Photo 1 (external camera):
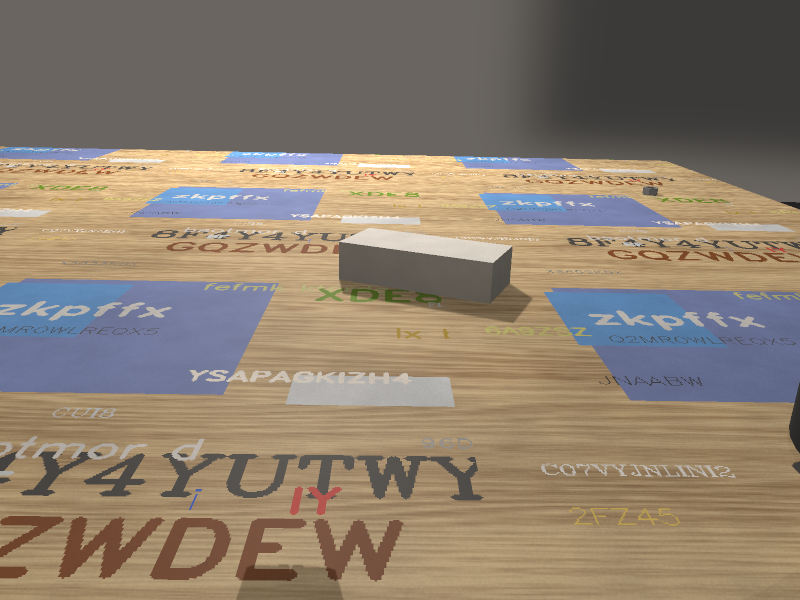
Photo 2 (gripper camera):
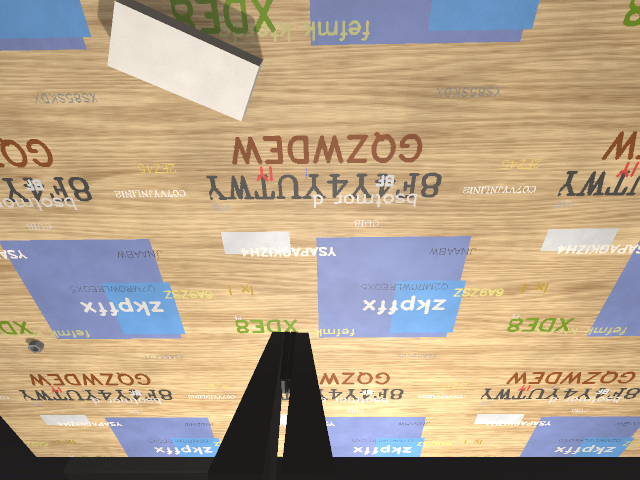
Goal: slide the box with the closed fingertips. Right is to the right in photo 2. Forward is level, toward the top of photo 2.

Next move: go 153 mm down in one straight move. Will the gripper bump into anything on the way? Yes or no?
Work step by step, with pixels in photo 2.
Path of the gripper's tip: (290, 337) to (306, 165)
Height above the table: 188 mm to 35 mm
Nothing is in the way.
Answer: No
